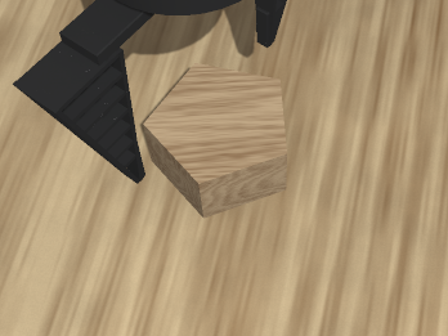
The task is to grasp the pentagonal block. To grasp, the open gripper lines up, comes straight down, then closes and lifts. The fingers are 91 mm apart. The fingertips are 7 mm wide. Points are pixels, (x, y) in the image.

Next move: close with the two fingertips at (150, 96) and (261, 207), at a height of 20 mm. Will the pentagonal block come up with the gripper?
Yes
